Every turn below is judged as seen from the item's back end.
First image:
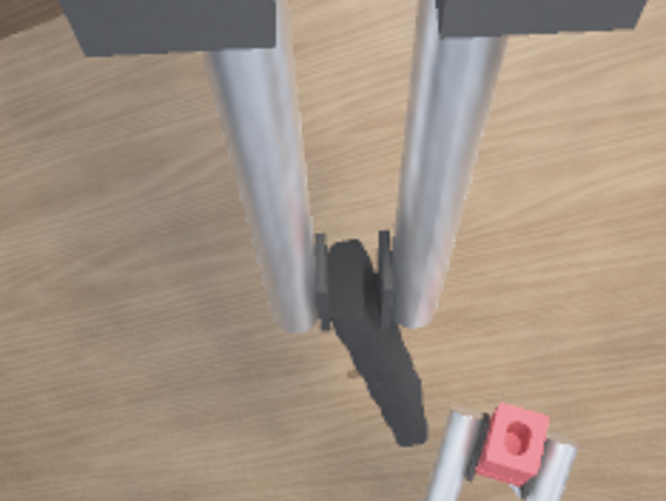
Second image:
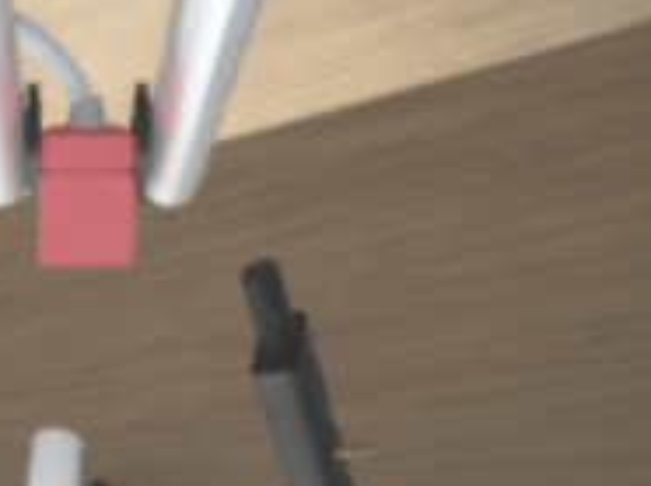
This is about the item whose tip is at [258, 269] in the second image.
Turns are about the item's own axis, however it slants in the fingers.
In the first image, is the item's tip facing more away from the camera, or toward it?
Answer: away
